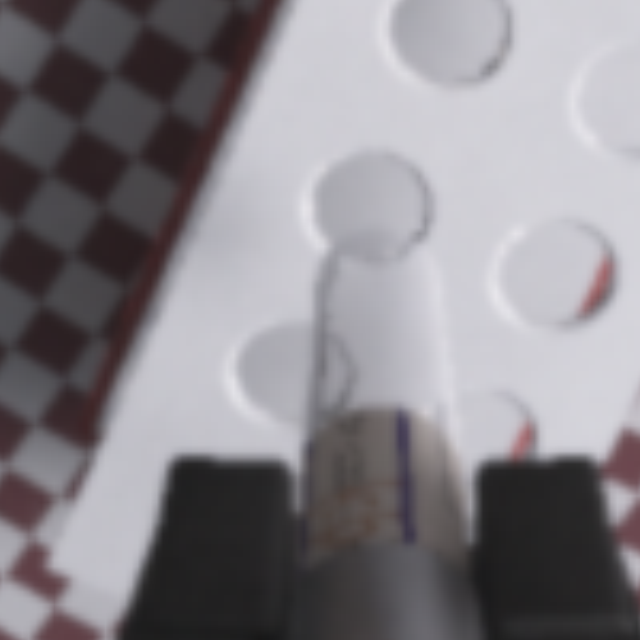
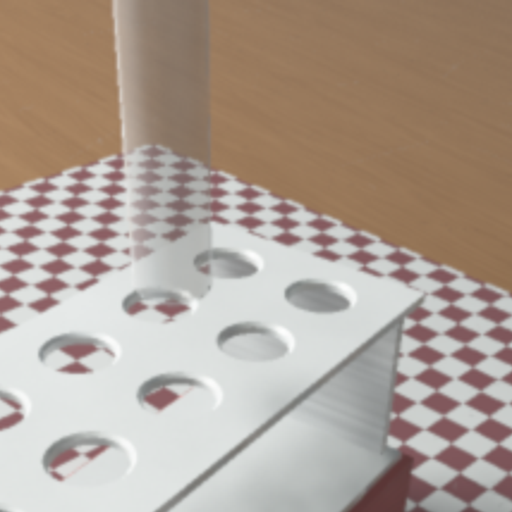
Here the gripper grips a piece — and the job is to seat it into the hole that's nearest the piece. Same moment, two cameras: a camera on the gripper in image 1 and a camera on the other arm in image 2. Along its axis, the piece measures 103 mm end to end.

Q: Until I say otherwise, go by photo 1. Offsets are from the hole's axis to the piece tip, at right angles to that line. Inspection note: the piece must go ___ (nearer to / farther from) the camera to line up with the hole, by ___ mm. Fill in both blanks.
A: Nearer to, 2 mm

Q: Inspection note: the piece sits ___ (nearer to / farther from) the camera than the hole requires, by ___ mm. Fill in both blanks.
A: Farther from, 2 mm

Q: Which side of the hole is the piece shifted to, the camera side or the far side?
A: The far side, 2 mm.

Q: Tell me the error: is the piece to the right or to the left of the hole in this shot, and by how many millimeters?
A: To the right, 1 millimeter

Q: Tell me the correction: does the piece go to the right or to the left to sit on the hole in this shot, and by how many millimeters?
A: To the left, 1 millimeter
